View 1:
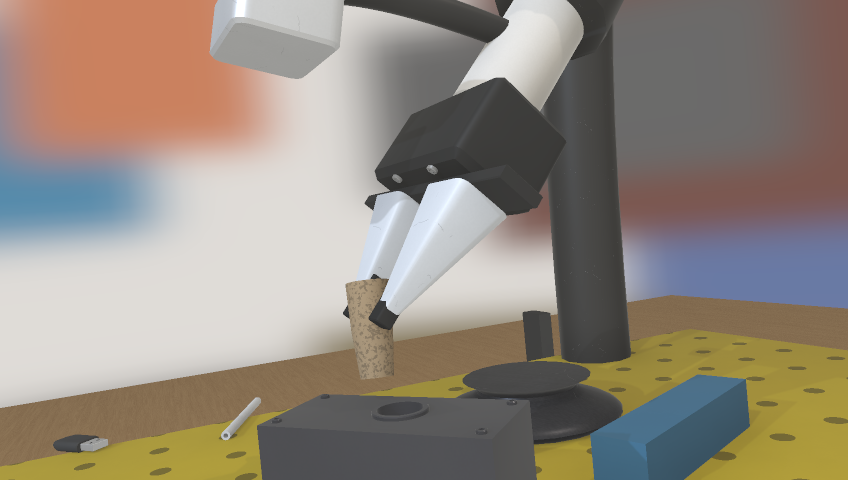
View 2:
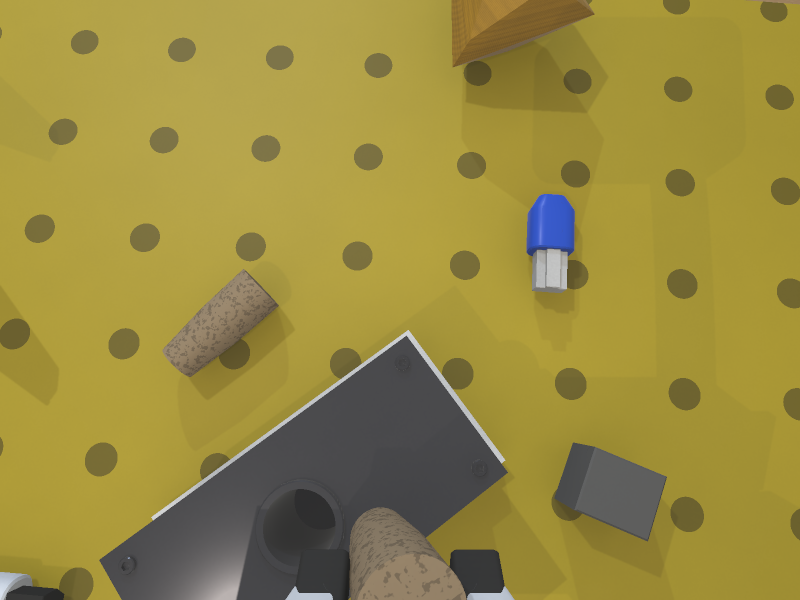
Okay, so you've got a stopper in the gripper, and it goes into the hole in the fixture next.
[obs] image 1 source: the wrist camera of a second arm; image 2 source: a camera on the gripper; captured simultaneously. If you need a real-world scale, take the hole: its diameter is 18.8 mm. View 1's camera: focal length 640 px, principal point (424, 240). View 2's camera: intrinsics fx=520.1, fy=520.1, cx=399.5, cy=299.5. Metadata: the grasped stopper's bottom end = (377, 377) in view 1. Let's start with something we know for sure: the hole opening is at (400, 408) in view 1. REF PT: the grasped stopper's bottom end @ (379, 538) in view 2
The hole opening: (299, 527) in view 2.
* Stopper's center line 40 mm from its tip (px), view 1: (367, 283)
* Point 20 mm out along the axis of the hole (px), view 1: (395, 358)
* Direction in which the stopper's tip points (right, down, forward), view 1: [0.12, 0.98, -0.16]
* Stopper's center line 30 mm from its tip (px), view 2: (400, 588)
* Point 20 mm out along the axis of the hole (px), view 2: (282, 547)
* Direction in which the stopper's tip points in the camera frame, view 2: [-0.17, 0.14, 0.98]
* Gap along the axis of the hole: 9.0 mm
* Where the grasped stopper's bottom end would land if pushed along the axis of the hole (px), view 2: (380, 529)
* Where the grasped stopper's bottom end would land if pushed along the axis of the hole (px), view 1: (379, 398)
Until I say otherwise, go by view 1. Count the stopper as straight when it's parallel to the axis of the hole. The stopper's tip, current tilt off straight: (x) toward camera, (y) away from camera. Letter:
x
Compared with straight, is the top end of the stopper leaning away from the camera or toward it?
Away
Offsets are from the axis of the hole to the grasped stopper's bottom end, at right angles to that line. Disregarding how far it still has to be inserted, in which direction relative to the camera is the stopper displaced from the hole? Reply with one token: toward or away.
away
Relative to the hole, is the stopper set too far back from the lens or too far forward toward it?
Too far back from the lens, 19.5 mm.
